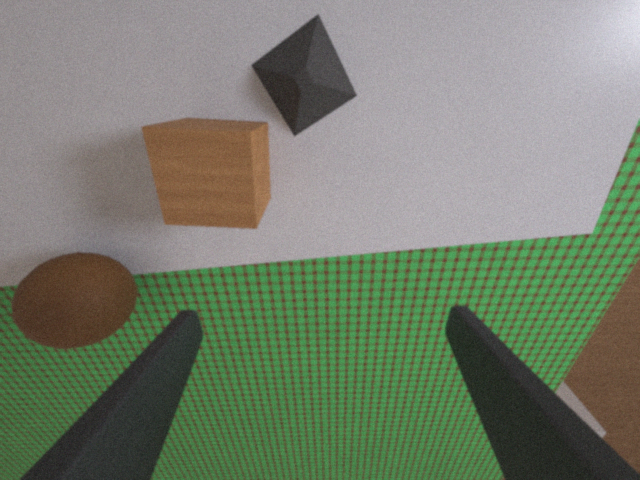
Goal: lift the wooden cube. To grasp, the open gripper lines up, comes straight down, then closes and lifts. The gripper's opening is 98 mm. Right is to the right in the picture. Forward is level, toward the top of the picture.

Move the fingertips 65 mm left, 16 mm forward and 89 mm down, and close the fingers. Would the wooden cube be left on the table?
No.

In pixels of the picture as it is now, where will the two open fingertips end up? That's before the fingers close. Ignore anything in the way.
(148, 203) and (297, 201)

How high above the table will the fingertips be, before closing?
27 mm

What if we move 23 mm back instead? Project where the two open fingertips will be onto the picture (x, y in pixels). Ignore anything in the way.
(211, 360) and (436, 357)

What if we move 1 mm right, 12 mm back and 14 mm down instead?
(218, 319) and (430, 316)

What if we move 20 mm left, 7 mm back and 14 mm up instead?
(133, 365) and (403, 362)

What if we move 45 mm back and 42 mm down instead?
(242, 324) and (402, 322)
